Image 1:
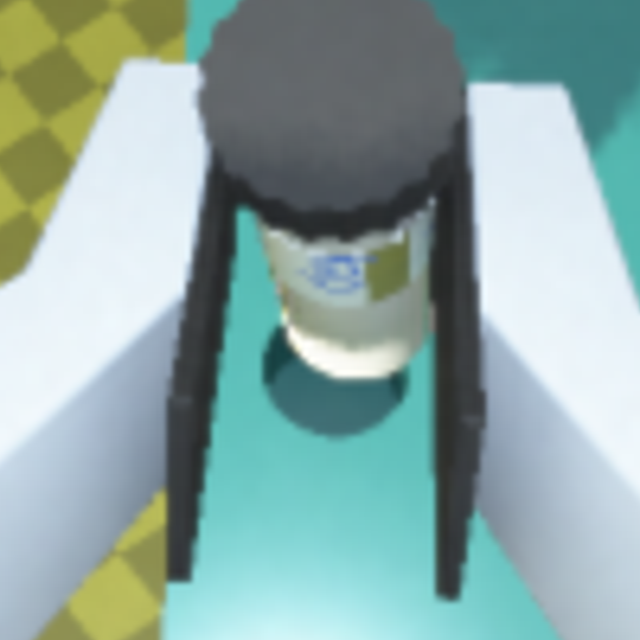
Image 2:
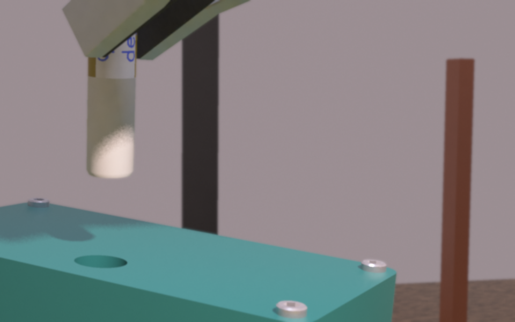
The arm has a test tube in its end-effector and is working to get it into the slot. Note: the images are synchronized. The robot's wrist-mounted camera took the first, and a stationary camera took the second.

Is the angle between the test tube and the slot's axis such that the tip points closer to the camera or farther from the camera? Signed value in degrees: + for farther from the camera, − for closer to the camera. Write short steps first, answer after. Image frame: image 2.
If it were straight, the test tube would be seen about 81° from end-on
It's seen about 79° from end-on
Its rear end leans 81 - 79 = 2° closer to the camera, so its tip points farther from the camera
So: 2

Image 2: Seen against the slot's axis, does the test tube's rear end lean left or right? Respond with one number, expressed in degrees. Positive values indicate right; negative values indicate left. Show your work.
Tip at (109,173)
20 mm back along its center line: (111,83)
If it were straight, that would be at (116,83)
The difference has a component of 4.3 px left
At about 4.67 px/mm, that's 4.3 / 4.67 = 0.9 mm
Its rear end leans asin(0.9 / 20) = 3° that way, so its tip points right
So: -3

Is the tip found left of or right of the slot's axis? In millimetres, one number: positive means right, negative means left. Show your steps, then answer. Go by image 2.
Tip at (109,173), slot at (100,261)
Gap along the axis ≈ 19.6 mm
Pushed straight in, it lands at (104,260)
Its miss has a component of 3.2 px right
Scale that way ≈ 4.55 px/mm
Offset = 3.2 / 4.55 = 0.7 mm
So: 0.7

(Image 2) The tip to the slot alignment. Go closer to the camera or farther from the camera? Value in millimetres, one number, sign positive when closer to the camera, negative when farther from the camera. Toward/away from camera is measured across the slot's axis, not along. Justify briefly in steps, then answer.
Image 2: tip at (109,173), slot at (100,261)
Image 1: tip at (360,311), slot at (336,367)
Let g be the gap along the axis, d the offset away from image 2's camera, and s the offset to the right in image 2
s ≈ 0.7 mm
In image 2 it looks 19.2 mm out along the axis: 0.97 g + 0.24 d = 19.2
In image 1 it looks 1.2 mm across the axis (right is positive): 0.75 d + 0.66 s = 1.2
Solving: g = 19.6 mm, d = 1.0 mm
So: 1.0
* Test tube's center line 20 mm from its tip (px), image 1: (349,230)
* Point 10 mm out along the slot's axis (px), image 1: (339,340)
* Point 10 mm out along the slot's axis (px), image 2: (103,217)
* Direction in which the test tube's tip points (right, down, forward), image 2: [-0.05, 0.98, 0.18]
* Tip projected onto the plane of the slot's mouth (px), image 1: (351,368)

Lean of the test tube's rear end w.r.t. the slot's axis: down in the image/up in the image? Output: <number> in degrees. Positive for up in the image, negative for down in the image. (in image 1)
1
